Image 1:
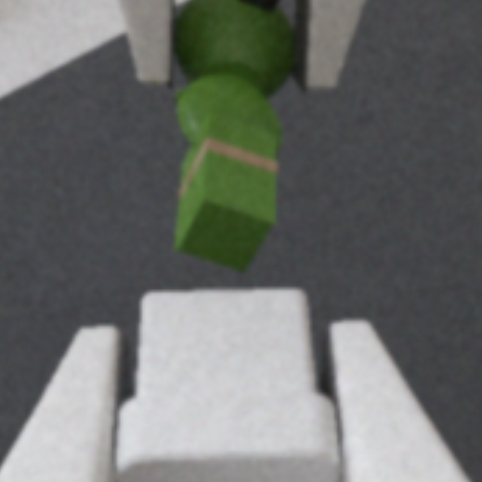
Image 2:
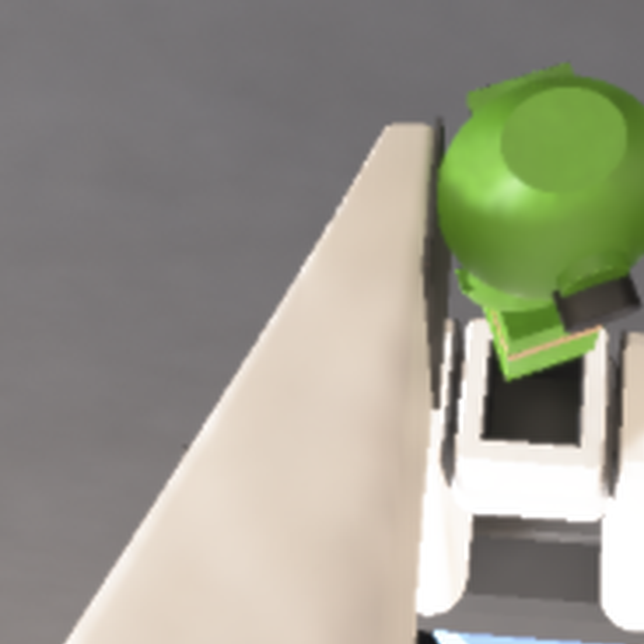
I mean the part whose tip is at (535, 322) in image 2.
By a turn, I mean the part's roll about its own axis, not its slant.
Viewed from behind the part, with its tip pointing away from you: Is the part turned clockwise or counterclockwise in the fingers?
counterclockwise
